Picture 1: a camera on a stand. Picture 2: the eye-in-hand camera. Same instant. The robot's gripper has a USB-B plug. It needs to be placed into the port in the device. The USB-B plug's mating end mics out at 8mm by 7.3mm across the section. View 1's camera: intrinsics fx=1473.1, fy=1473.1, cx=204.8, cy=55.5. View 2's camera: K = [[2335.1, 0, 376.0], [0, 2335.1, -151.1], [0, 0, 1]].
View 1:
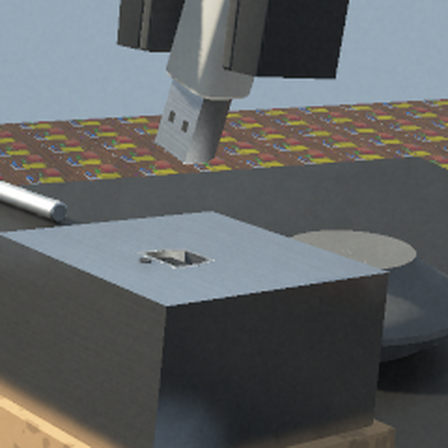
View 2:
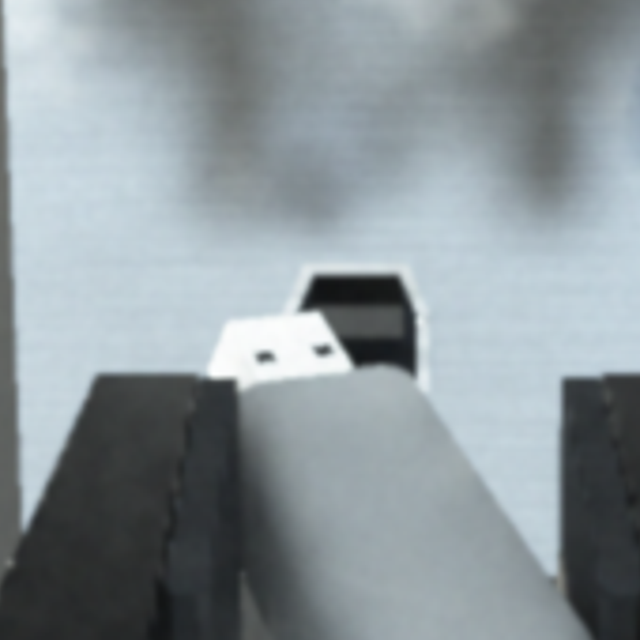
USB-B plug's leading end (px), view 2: (273, 371)

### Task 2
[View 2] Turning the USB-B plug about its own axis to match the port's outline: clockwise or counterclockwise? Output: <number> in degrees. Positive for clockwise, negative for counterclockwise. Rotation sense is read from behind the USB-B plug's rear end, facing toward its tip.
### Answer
0.0

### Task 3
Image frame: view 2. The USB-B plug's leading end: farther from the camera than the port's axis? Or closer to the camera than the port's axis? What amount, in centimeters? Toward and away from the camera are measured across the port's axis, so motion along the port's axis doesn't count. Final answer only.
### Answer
Closer, 0.4 cm
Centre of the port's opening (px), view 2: (356, 327)
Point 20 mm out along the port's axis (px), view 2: (353, 465)
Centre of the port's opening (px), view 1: (178, 257)
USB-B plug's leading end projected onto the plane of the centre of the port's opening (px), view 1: (177, 247)
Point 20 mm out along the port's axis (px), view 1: (189, 132)
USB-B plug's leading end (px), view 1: (186, 152)
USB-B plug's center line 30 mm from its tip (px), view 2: (410, 620)
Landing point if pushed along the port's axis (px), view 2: (283, 271)
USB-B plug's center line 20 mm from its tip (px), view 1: (220, 38)

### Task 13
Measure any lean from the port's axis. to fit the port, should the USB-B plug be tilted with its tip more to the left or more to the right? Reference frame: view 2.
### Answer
right

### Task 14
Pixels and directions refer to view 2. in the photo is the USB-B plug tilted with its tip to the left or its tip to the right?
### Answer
left

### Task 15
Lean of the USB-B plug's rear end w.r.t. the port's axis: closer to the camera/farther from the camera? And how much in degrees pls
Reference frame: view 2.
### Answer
Closer, 1.5 degrees

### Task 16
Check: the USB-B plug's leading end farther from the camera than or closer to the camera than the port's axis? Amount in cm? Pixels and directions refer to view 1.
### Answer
Farther, 0.6 cm

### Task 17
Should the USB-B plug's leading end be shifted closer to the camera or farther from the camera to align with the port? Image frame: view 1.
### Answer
Closer
